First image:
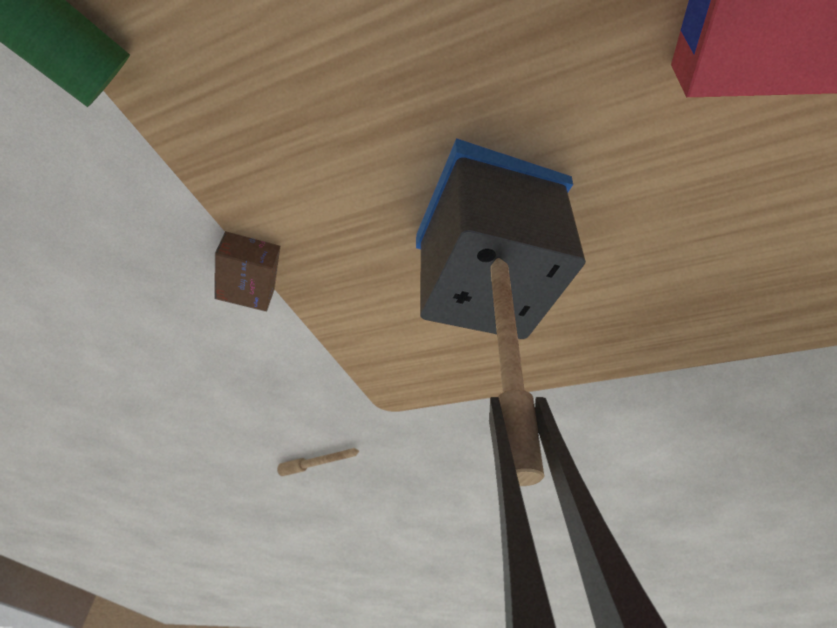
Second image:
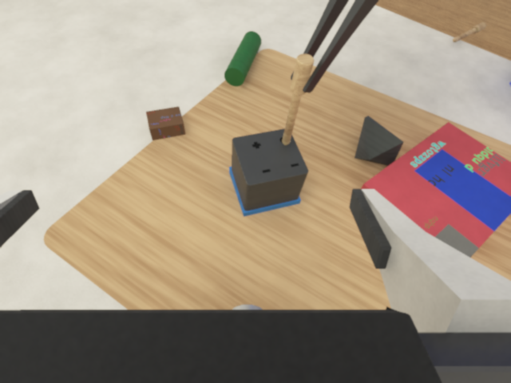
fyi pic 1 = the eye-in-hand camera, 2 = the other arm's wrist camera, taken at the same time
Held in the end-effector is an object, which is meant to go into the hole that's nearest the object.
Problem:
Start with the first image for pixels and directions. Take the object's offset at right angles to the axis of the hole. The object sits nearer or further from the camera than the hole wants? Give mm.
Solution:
Further, 2.5 mm.
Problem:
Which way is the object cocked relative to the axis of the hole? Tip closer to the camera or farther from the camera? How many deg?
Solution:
closer, 0.1°
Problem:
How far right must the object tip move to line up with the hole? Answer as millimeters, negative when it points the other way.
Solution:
-3.6
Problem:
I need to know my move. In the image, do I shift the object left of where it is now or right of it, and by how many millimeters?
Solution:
Left of it, 3.6 mm
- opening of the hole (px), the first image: (486,255)
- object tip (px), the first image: (498,260)
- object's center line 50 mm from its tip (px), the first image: (514,393)
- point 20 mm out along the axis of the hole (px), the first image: (491,302)
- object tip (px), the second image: (285,144)
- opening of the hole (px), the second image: (283,140)
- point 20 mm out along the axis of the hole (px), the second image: (288,121)
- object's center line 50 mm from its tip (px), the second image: (297,92)
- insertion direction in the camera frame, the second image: [-0.08, 0.52, 0.85]
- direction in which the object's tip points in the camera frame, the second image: [-0.07, 0.52, 0.85]
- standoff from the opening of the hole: 0.2 mm
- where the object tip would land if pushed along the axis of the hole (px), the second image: (285,144)
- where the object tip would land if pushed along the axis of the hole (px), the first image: (498,259)
